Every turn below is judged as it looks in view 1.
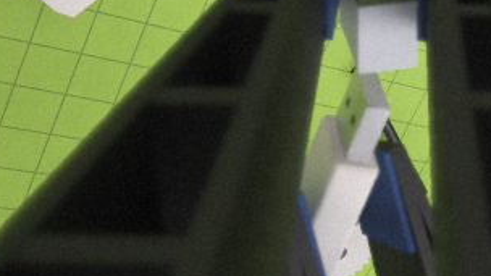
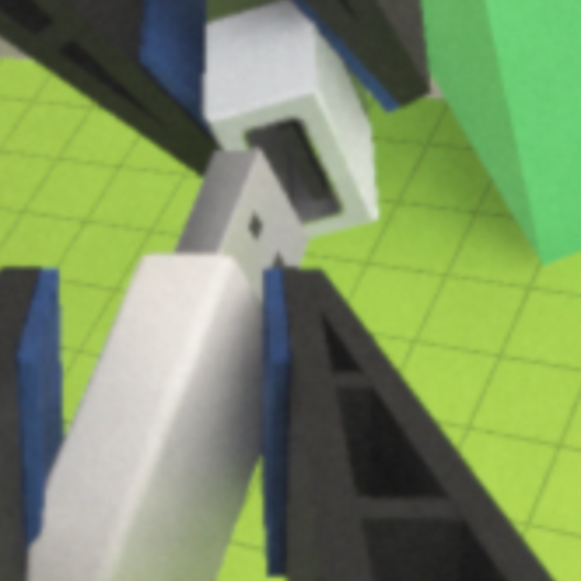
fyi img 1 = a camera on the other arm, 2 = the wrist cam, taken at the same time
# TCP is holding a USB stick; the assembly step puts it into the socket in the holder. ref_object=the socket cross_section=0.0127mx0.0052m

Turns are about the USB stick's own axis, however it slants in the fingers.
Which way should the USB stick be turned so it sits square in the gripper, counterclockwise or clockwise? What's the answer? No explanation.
counterclockwise
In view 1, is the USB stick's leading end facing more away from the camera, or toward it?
toward
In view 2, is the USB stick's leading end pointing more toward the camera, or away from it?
away
